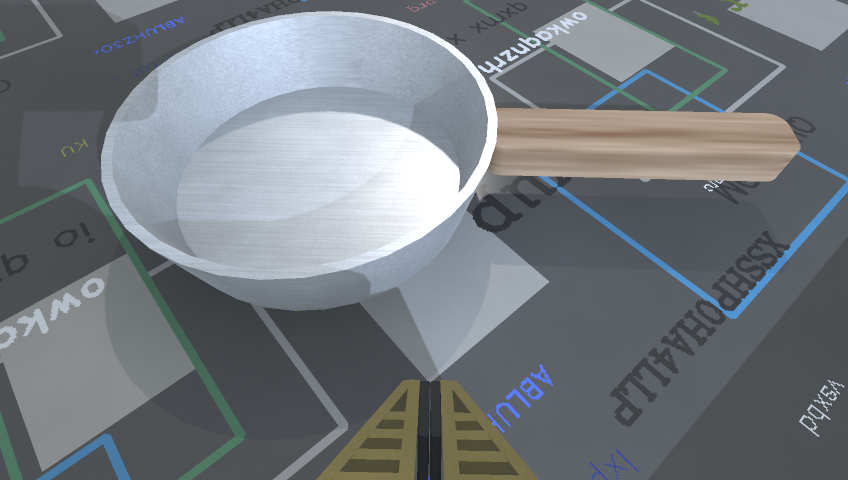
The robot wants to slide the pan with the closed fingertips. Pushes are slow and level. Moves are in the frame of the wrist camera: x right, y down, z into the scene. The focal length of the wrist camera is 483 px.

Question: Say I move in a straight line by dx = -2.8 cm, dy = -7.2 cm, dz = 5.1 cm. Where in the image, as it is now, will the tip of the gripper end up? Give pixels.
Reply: [349, 155]

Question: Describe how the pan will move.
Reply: It slides along with almost no turn.

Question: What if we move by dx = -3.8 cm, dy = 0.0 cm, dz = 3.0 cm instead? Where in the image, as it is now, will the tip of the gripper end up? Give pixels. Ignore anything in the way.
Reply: [309, 370]

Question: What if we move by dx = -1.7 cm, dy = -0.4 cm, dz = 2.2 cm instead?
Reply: [373, 363]

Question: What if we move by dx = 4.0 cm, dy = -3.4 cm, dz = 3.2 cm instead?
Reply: [554, 261]
